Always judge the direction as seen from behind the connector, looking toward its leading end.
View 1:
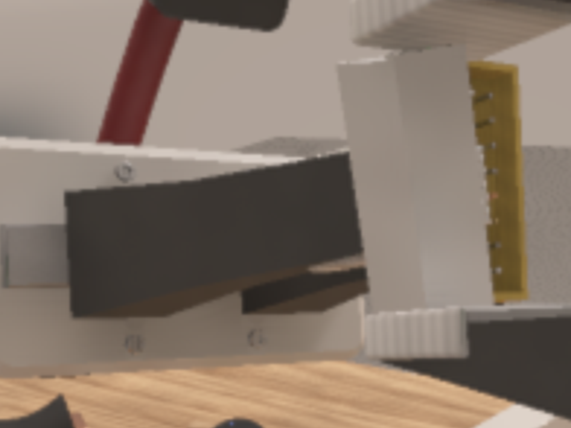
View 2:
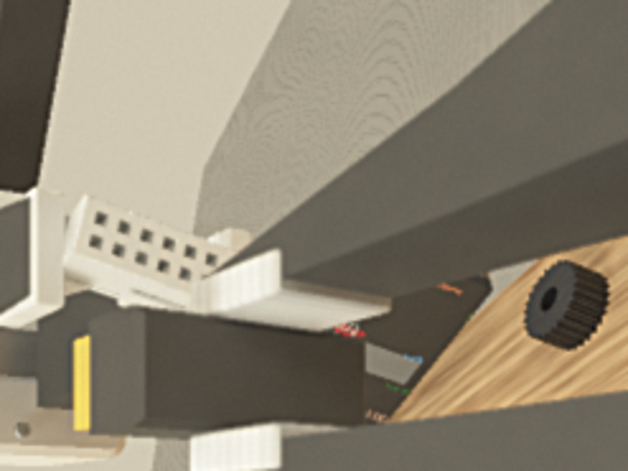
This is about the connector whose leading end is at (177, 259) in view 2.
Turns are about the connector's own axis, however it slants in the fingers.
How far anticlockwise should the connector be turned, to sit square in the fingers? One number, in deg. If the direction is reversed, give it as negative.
-13
